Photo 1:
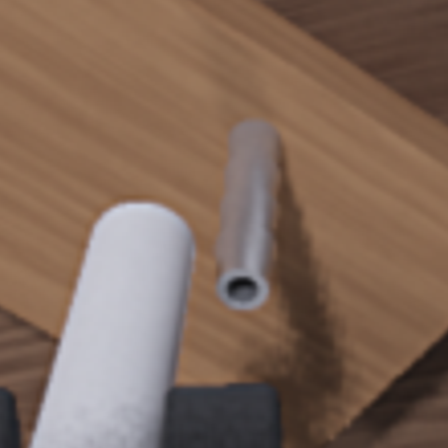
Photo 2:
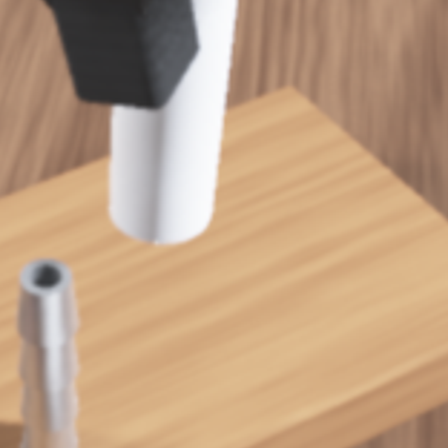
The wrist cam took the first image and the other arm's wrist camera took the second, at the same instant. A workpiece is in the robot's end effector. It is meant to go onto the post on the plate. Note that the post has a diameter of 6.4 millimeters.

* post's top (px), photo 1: (242, 289)
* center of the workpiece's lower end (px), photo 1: (143, 245)
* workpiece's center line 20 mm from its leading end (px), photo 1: (110, 398)
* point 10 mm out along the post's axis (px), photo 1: (236, 358)
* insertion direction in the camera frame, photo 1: [0.10, -0.51, 0.85]
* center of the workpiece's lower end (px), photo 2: (159, 211)
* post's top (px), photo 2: (45, 276)
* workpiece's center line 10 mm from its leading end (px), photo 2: (165, 127)
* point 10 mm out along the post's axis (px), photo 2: (43, 198)
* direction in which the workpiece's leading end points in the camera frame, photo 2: [0.07, 0.65, 0.75]
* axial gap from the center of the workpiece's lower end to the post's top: 4.2 mm
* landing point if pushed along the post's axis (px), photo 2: (157, 242)
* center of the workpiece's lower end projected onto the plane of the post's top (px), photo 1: (149, 218)
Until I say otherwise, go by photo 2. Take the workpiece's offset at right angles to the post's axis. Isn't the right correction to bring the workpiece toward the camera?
Yes
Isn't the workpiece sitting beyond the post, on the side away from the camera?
Yes
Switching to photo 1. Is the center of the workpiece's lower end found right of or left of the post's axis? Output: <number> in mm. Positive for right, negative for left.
-9.6
